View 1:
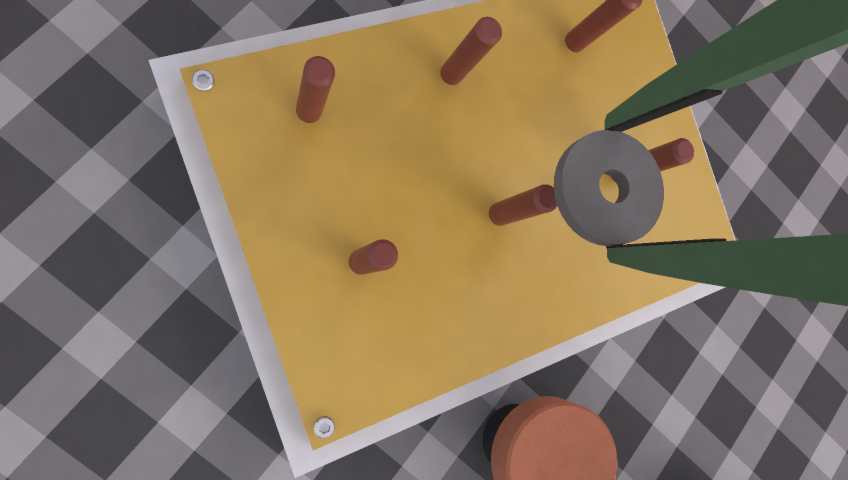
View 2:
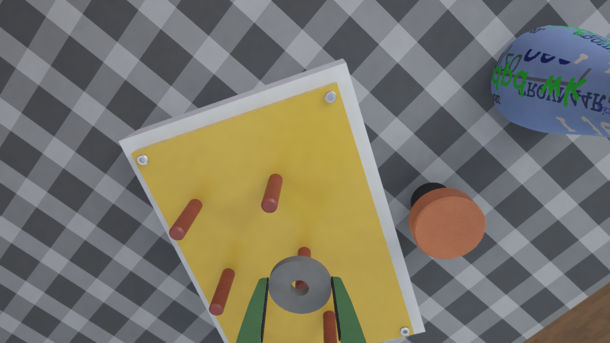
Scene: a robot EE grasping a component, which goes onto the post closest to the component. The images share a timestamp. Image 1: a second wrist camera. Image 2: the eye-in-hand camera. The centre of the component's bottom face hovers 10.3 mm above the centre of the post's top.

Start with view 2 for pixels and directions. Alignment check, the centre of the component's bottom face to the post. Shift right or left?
right
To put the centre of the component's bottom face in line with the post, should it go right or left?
right
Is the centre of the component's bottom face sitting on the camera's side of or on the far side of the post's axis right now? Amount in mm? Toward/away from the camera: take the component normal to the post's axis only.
11.6 mm to the camera's side
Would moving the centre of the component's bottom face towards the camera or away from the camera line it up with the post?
away
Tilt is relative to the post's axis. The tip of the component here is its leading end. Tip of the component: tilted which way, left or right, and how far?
3° to the right
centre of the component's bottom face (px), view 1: (604, 190)
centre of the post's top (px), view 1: (548, 197)
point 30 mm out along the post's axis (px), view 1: (609, 176)
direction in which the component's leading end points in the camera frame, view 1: [-0.27, 0.12, 0.95]
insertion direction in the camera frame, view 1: [-0.27, 0.08, 0.96]
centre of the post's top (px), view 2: (302, 288)
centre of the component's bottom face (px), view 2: (300, 282)
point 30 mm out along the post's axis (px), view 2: (300, 329)
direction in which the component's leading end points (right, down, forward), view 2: [0.07, -0.35, 0.93]
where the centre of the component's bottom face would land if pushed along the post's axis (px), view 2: (301, 269)
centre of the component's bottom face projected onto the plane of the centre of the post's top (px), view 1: (583, 196)
